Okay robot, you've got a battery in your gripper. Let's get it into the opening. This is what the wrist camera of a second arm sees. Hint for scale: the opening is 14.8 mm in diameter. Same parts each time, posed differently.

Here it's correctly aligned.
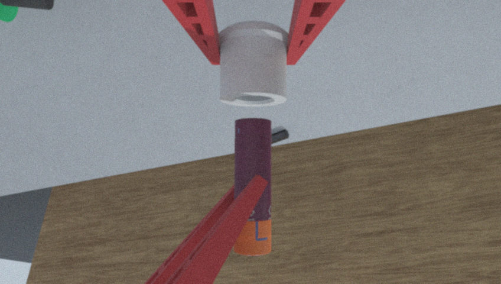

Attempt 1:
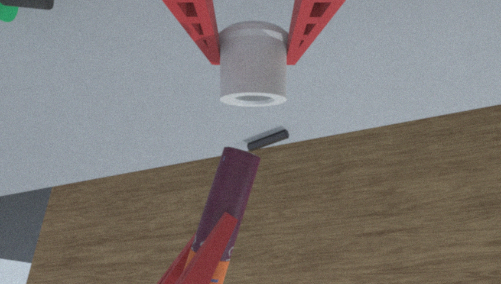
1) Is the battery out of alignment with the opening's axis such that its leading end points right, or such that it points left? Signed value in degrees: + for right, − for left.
17

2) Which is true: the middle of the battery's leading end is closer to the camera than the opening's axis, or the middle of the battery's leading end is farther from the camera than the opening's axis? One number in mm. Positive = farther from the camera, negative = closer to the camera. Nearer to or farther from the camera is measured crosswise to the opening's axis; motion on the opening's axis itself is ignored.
-5.8
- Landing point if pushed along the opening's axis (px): (243, 97)

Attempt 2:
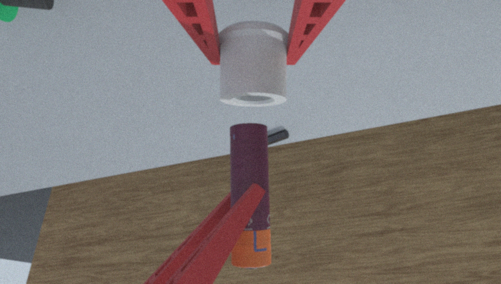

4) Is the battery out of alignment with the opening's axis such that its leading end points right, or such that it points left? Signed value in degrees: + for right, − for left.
-1

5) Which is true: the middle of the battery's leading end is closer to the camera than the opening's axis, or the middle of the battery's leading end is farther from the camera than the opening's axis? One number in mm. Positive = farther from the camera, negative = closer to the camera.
-3.2
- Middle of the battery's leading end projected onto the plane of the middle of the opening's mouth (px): (248, 98)

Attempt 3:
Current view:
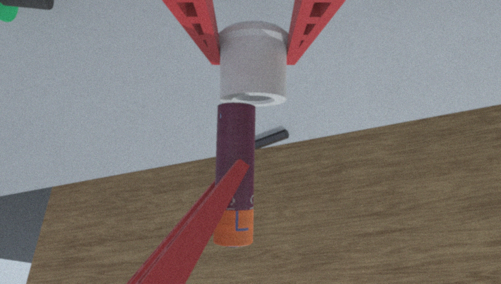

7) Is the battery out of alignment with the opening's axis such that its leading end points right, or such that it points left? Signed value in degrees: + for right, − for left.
1

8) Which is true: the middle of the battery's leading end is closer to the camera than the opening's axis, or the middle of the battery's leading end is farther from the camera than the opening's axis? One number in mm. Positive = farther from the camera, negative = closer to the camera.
-5.7
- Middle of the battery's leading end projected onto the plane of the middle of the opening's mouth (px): (236, 96)

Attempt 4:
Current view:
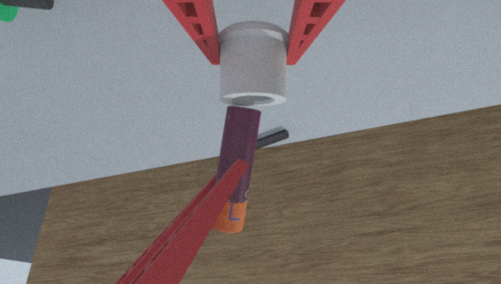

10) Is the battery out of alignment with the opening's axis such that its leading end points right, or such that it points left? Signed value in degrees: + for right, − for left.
9

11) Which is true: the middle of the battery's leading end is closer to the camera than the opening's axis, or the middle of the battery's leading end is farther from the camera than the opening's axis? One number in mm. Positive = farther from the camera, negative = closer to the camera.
6.1
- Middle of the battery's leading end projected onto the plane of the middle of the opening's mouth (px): (244, 103)

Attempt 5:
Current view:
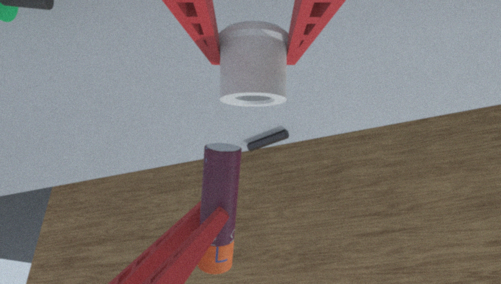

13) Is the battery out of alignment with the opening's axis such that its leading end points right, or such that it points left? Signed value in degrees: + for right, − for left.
4

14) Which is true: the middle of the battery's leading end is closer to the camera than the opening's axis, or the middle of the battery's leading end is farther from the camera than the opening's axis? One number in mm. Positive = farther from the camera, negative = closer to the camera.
-2.1
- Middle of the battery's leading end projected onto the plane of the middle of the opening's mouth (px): (223, 98)

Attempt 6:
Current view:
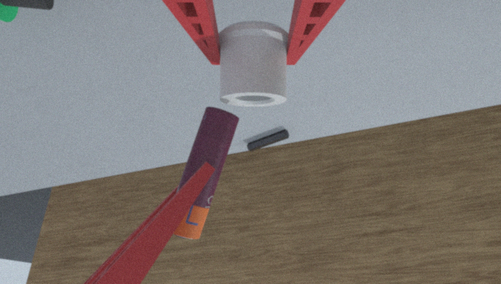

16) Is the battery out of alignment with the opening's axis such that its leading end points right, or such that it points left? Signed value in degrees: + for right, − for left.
18

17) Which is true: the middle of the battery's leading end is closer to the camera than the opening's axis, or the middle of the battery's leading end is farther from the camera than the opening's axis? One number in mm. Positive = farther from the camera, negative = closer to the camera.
4.9
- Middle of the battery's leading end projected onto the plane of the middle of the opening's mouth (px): (223, 102)

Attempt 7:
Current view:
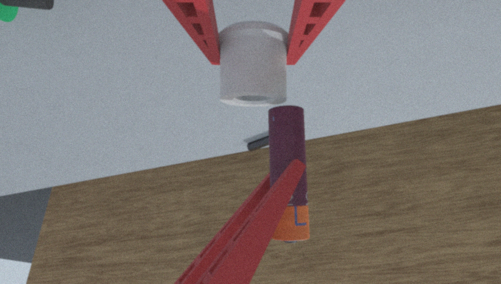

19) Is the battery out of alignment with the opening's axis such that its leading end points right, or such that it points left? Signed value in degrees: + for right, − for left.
-2

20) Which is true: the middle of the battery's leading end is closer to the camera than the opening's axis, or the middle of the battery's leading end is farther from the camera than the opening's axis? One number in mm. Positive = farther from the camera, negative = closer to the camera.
3.5
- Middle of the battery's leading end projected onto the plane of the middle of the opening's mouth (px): (285, 101)
